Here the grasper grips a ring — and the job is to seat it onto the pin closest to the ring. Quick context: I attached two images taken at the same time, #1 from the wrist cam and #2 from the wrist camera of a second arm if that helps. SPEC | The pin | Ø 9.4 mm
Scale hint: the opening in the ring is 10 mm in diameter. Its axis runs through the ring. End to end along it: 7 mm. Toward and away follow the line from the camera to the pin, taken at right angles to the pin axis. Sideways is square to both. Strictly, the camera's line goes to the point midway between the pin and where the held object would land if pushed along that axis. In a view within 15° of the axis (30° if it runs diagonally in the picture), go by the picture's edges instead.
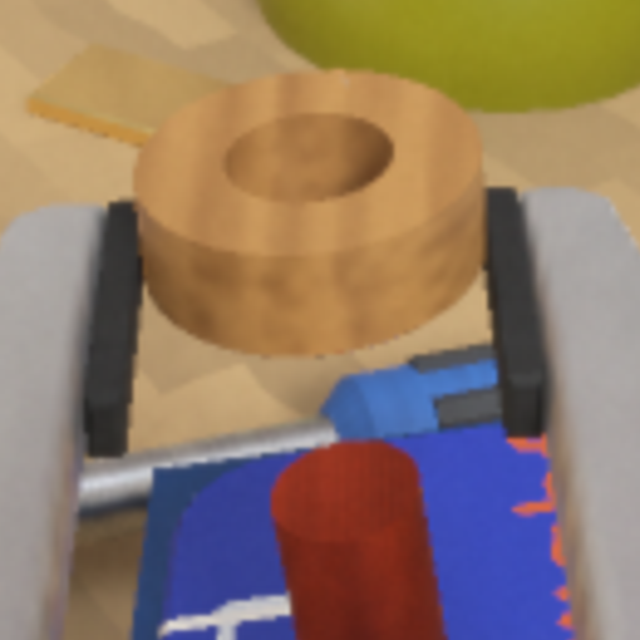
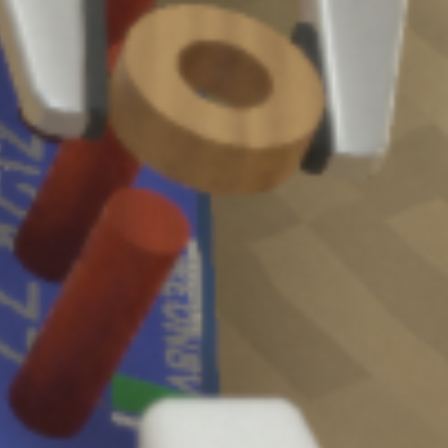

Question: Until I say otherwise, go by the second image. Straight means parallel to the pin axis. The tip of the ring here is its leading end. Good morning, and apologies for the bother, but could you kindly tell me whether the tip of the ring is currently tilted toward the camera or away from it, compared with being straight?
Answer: Away

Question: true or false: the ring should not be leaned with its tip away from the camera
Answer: true

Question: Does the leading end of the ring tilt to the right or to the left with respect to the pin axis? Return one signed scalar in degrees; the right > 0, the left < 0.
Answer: 4

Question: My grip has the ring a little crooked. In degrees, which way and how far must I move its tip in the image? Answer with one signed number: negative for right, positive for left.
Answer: 4°

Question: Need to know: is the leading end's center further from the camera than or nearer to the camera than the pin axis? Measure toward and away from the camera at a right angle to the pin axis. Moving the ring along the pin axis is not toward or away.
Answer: nearer
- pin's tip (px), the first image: [345, 489]
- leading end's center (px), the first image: [316, 256]
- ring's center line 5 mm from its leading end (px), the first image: [311, 185]
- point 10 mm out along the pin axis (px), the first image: [321, 357]
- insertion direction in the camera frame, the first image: [0.10, 0.91, 0.39]
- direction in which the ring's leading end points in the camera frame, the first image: [0.02, 0.93, 0.38]
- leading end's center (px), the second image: [202, 125]
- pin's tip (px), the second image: [149, 220]
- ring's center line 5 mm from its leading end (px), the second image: [218, 88]
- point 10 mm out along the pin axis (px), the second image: [185, 153]
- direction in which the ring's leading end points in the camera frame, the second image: [-0.21, 0.73, 0.65]
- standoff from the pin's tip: 15.8 mm
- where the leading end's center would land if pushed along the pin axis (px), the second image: [144, 231]
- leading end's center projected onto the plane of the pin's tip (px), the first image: [354, 466]
